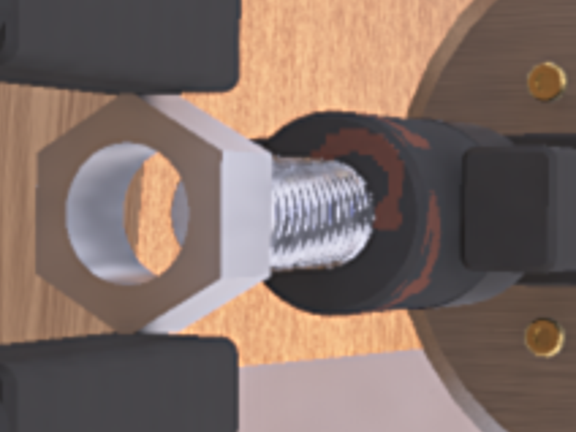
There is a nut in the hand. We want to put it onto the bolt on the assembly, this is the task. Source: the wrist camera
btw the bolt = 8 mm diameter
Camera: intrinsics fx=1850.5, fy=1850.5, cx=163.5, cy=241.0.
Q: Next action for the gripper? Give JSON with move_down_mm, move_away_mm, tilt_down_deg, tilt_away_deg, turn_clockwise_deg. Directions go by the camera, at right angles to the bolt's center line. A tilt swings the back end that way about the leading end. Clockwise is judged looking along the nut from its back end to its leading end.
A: {"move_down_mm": 0.0, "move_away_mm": 0.0, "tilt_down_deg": 0, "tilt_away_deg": 0, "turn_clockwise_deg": 0}
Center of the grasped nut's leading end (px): (181, 214)
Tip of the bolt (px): (219, 213)
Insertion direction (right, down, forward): [0.49, -0.01, 0.87]
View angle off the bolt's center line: 27°
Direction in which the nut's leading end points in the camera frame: [0.49, -0.01, 0.87]
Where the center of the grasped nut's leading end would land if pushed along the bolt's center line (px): (220, 214)
